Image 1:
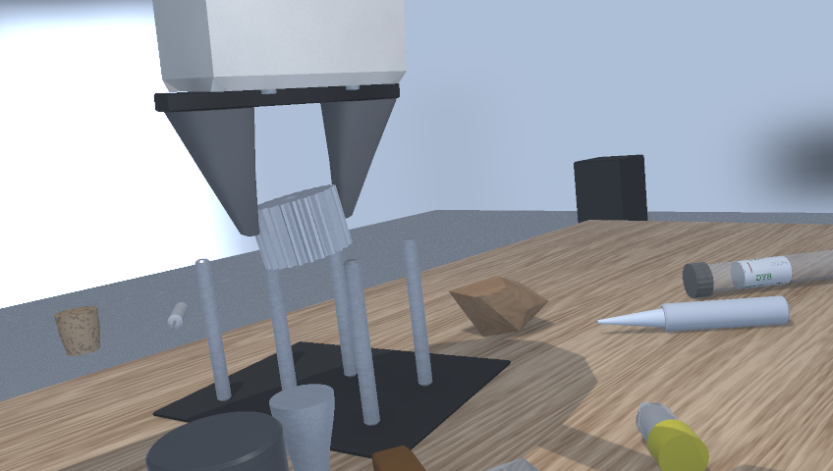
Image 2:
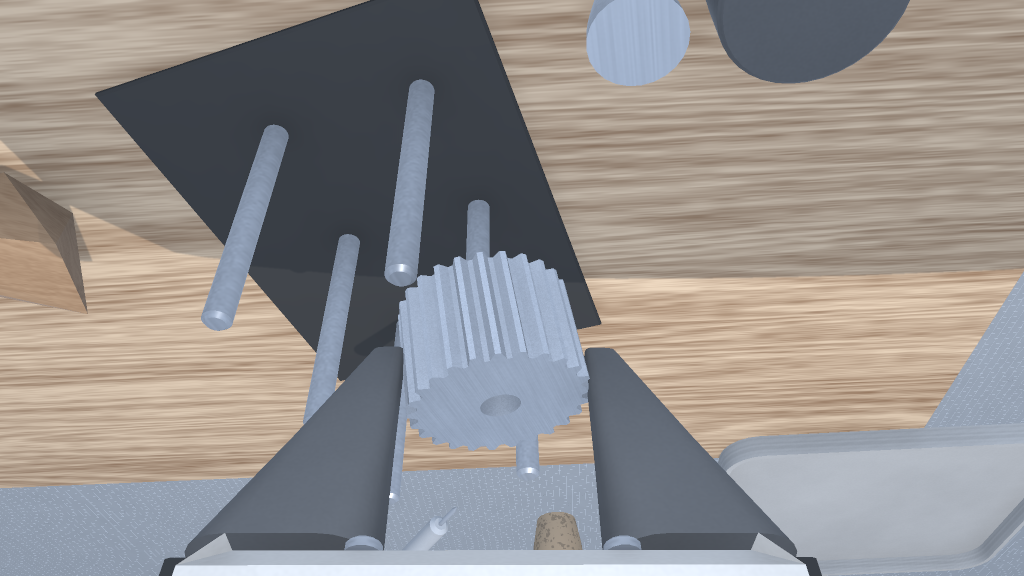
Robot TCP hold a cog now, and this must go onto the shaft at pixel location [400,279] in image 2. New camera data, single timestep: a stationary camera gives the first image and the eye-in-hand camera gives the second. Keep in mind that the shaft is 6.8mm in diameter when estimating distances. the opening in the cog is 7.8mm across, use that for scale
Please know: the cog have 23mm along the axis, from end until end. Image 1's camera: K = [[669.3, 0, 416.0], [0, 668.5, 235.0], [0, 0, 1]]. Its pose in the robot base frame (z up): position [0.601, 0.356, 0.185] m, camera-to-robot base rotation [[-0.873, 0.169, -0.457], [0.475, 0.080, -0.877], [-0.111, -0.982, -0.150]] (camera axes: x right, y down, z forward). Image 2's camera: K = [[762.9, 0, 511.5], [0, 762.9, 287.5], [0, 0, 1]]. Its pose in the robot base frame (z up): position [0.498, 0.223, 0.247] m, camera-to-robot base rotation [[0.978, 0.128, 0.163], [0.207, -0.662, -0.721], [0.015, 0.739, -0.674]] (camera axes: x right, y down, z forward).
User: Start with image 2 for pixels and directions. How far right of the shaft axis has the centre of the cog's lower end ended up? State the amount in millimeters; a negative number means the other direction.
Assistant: 17.6
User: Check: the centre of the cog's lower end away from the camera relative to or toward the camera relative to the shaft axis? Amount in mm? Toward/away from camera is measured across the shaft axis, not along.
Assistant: away, 1.0 mm
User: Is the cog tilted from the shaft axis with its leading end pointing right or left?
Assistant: left
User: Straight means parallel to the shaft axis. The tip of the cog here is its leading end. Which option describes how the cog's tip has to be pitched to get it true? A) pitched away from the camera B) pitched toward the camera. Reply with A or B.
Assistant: A
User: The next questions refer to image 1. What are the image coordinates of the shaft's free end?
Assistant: (351, 260)
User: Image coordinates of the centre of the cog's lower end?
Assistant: (309, 254)
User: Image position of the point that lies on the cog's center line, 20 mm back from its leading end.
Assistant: (294, 205)
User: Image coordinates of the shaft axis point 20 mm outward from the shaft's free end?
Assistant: (345, 211)
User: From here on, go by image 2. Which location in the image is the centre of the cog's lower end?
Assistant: (483, 308)
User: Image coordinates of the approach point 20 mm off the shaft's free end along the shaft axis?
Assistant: (391, 355)
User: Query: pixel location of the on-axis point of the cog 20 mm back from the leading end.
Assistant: (497, 390)
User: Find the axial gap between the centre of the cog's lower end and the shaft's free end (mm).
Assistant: 5.8 mm
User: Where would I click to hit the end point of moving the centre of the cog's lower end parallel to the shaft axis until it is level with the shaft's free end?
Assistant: (483, 287)
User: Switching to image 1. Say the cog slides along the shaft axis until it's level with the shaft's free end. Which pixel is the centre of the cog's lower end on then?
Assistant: (311, 268)
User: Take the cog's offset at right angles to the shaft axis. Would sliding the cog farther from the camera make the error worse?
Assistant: No
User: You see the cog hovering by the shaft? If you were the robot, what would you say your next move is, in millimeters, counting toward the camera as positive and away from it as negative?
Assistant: -6.7 mm
